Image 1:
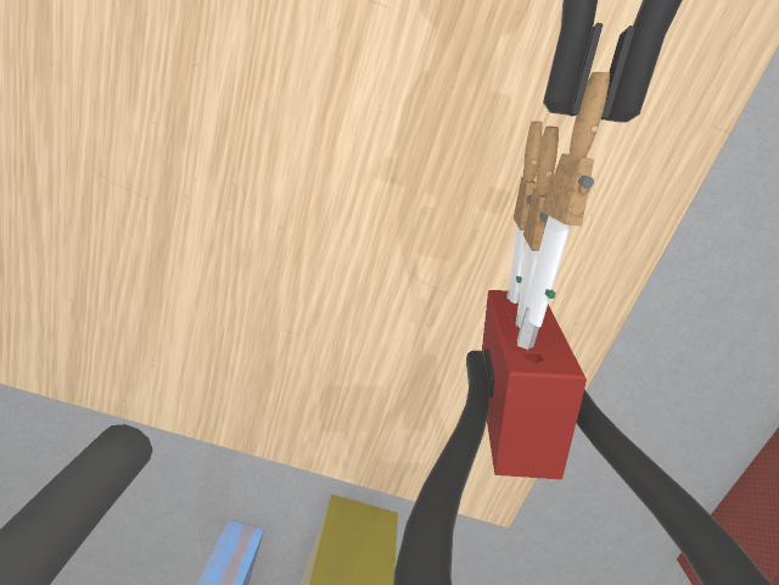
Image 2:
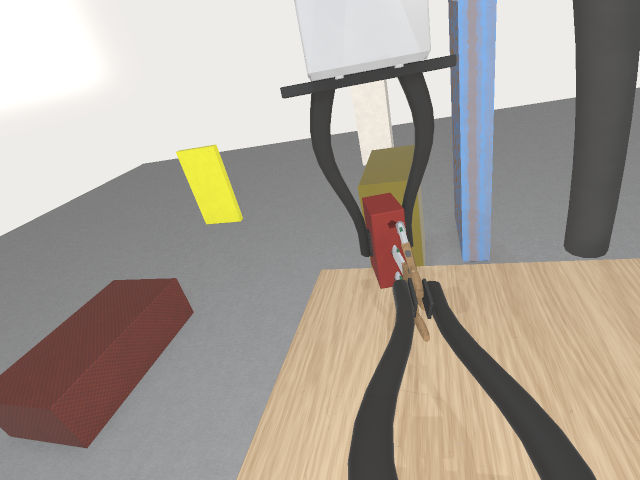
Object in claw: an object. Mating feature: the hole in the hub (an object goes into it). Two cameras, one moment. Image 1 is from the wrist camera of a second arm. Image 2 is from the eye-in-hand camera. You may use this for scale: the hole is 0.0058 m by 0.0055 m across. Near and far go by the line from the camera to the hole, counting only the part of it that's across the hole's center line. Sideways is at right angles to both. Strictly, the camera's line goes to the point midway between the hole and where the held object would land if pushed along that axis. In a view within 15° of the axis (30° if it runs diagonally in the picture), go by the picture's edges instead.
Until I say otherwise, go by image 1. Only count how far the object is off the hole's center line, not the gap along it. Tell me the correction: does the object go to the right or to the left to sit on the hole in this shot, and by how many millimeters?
To the right, 3 millimeters

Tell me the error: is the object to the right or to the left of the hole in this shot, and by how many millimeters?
To the left, 3 millimeters
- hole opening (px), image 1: (534, 357)
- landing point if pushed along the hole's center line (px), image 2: (397, 221)
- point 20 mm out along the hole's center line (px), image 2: (399, 236)
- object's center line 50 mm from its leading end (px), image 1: (573, 170)

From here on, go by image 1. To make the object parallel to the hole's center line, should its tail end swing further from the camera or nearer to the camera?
nearer
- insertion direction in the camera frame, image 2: [-0.06, -0.38, 0.92]

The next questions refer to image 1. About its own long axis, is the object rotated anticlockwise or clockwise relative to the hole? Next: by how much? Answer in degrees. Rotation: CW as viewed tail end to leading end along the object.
Unclear from this view: probably between 11 degrees clockwise and 21 degrees anticlockwise. I'd look again from closer, or from another side.
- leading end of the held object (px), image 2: (399, 224)
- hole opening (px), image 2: (392, 224)
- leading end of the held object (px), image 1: (524, 345)

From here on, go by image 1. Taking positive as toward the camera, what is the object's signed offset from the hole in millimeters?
+2 mm
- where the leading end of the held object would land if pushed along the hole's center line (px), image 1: (522, 358)
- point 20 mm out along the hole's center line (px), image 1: (544, 297)
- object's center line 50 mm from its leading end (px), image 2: (412, 267)

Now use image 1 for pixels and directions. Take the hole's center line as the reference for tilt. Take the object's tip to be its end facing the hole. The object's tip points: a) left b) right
a

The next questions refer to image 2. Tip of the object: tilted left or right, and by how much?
Right by 6°

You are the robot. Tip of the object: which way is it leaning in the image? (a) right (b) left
a

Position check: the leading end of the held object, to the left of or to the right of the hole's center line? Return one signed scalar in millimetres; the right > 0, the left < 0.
4

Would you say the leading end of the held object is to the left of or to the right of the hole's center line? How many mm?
right, 4 mm
